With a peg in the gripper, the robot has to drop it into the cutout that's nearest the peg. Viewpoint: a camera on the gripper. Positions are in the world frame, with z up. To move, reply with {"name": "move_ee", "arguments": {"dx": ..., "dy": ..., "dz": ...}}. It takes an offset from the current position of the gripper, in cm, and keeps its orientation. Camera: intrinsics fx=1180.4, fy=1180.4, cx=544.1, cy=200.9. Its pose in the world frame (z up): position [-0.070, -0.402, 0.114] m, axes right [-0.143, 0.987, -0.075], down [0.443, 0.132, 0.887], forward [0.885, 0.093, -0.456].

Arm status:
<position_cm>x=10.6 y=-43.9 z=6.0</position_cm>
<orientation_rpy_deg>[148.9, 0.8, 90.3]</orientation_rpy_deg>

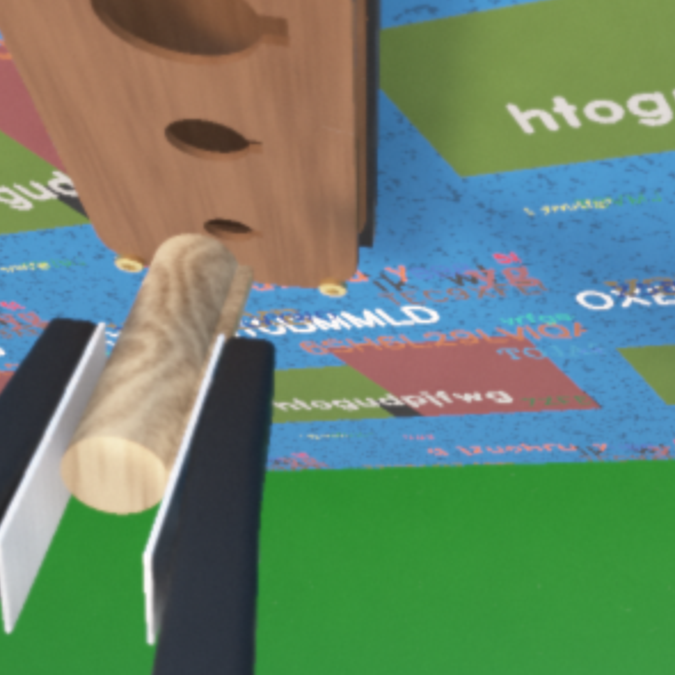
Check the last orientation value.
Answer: [148.9, 0.8, 90.3]

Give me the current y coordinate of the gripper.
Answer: -43.9

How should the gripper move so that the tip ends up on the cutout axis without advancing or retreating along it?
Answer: {"name": "move_ee", "arguments": {"dx": 0.2, "dy": -0.4, "dz": 0.0}}
